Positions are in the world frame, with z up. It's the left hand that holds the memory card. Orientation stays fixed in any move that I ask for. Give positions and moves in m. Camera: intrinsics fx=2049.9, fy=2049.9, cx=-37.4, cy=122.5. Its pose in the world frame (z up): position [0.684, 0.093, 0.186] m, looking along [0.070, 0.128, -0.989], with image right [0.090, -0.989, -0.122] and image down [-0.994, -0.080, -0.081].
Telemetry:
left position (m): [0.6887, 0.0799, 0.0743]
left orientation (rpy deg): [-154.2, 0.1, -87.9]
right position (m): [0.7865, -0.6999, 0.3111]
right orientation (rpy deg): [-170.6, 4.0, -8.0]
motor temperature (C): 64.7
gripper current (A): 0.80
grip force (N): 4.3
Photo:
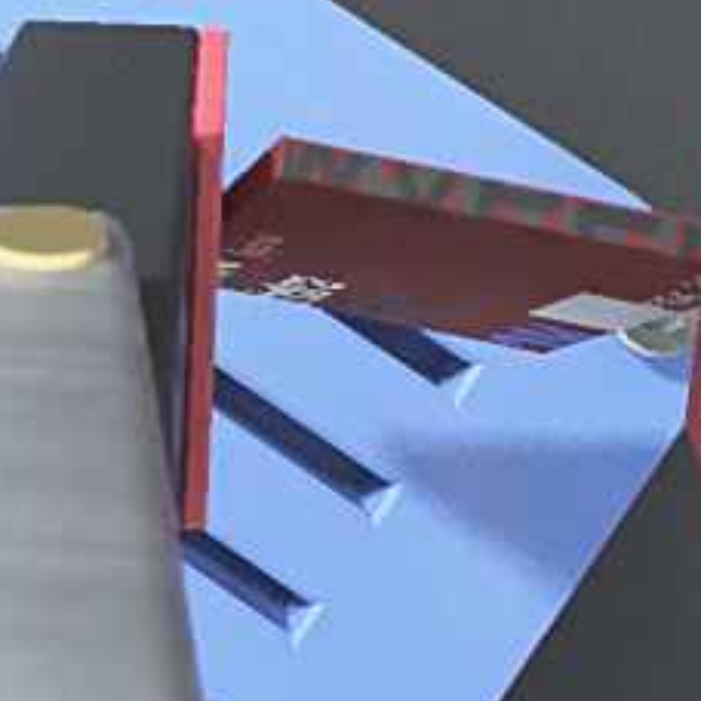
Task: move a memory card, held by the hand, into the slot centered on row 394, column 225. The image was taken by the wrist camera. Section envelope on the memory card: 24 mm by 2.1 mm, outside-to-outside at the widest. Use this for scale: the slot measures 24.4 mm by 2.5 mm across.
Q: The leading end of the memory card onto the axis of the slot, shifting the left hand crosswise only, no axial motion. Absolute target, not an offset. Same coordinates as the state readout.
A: [0.6817, 0.0872, 0.0743]
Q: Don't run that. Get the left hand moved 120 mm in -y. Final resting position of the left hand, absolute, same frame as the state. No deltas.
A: [0.6887, -0.0401, 0.0743]
